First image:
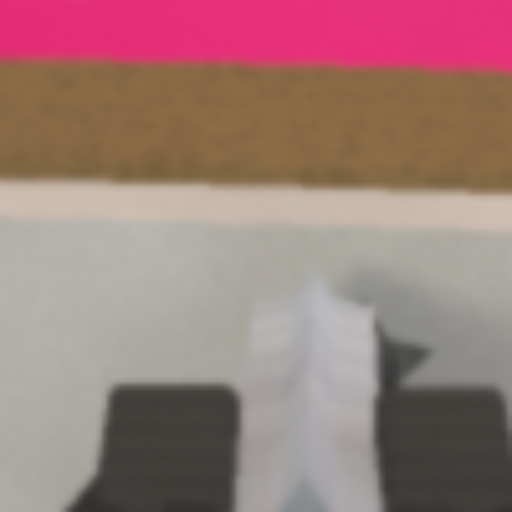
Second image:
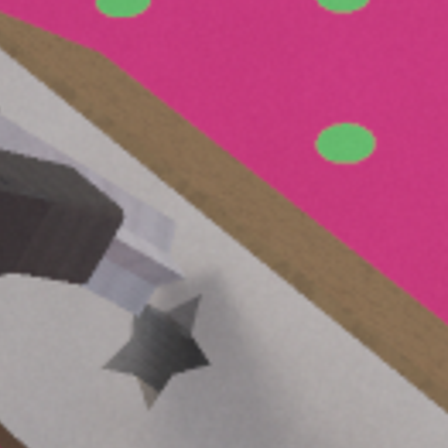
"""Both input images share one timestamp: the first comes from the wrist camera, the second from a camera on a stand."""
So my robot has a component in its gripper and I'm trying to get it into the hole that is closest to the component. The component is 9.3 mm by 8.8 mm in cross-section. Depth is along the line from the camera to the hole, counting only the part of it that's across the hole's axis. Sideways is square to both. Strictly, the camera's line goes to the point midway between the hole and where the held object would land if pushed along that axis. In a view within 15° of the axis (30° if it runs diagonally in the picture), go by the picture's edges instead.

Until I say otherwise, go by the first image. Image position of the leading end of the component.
[313, 324]

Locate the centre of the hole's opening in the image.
[361, 369]

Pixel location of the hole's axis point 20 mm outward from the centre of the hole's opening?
[356, 448]

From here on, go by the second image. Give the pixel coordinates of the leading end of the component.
[145, 265]

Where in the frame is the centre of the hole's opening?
[159, 346]

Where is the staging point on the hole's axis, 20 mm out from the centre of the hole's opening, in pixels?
[54, 267]

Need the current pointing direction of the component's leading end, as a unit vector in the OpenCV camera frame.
[0.42, 0.46, 0.78]

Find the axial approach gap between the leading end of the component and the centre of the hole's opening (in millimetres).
5 mm

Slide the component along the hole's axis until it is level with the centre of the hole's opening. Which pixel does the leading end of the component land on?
[168, 283]

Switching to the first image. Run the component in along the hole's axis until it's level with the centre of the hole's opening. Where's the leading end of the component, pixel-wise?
[316, 310]

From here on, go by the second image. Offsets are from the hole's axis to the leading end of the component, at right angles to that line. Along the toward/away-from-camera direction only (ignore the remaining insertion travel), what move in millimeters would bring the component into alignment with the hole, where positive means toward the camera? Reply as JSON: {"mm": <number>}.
{"mm": 4}

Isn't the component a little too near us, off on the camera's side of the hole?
No

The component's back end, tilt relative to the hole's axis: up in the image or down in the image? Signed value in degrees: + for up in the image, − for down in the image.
-5

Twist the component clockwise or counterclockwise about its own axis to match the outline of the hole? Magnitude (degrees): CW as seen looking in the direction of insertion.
0°

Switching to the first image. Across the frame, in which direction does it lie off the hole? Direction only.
left
